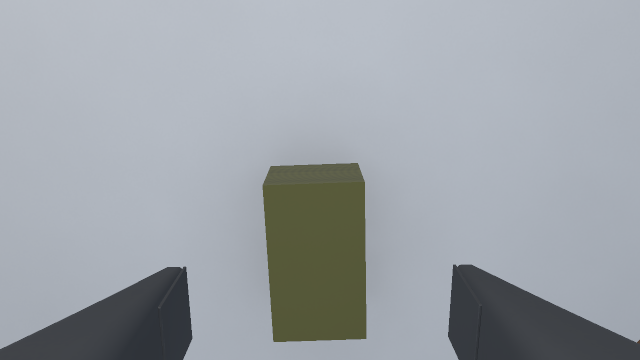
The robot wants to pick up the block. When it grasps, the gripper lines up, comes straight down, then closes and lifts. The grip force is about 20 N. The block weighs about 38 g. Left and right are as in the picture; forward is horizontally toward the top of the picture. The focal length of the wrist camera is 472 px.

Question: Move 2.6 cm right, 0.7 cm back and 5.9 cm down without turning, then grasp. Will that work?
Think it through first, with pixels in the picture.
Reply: Open fingertips: (311, 234) and (478, 233)
Their height above the table: 1.0 cm
Way in: a finger hits the block at (309, 278).
Answer: No
